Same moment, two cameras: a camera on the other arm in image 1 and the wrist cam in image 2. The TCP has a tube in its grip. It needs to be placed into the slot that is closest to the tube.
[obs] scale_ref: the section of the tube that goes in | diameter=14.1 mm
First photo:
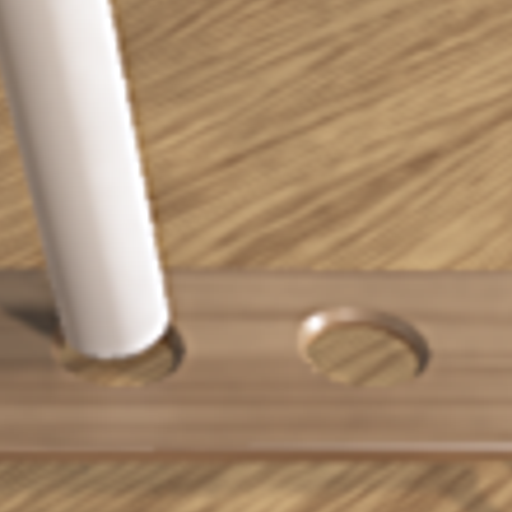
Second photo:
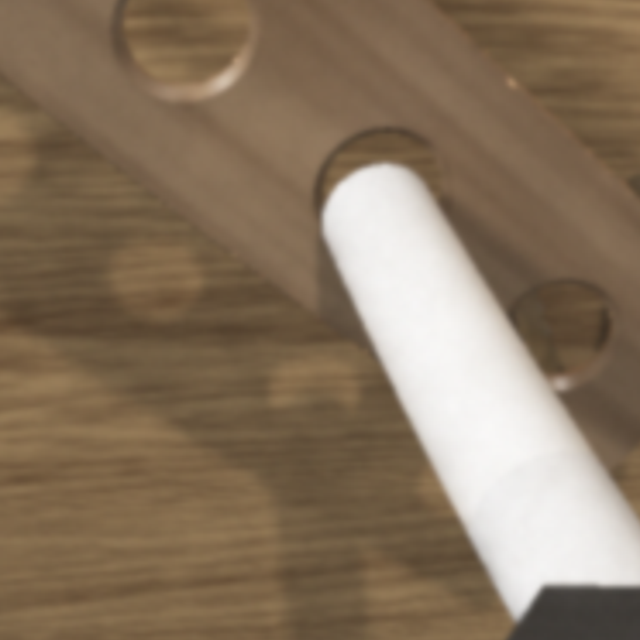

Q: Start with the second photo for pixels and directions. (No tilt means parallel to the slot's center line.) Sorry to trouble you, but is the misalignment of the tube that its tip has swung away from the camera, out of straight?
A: No
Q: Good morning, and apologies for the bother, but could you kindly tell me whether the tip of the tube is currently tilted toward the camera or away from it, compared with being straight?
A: Toward
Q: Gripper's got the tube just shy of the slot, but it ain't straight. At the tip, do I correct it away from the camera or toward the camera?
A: Away
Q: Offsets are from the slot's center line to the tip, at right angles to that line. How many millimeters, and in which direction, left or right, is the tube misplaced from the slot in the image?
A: 1.4 mm, left
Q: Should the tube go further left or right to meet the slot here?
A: right
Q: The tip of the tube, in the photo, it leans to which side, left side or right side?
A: left
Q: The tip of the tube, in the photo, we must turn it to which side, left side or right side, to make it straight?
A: right
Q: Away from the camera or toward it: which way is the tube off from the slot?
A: away
